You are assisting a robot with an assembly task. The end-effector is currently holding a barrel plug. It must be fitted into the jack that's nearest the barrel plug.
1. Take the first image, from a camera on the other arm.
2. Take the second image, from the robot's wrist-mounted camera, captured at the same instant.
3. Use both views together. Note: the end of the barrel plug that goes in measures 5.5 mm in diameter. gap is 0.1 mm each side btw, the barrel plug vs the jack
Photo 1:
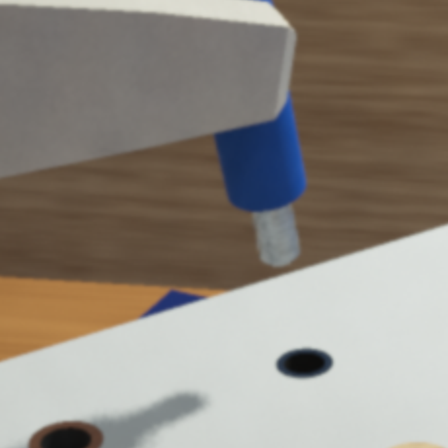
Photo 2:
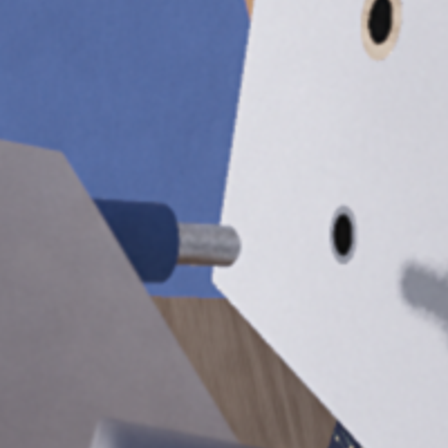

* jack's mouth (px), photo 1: (304, 363)
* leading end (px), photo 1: (280, 257)
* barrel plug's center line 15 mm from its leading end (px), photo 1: (261, 162)
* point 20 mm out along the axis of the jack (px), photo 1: (297, 232)
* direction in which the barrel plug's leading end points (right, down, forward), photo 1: [0.13, 0.70, 0.70]
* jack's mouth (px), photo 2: (343, 234)
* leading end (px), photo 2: (233, 246)
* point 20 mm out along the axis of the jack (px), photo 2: (202, 228)
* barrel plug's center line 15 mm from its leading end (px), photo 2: (131, 241)
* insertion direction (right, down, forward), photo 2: [0.98, 0.06, 0.21]
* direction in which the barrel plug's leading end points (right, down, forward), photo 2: [0.92, 0.09, 0.37]
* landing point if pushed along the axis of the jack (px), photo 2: (347, 251)
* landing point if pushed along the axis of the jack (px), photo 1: (287, 361)

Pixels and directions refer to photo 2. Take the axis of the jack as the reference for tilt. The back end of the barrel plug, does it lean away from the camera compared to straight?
No

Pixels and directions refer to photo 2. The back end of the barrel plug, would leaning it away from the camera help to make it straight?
Yes
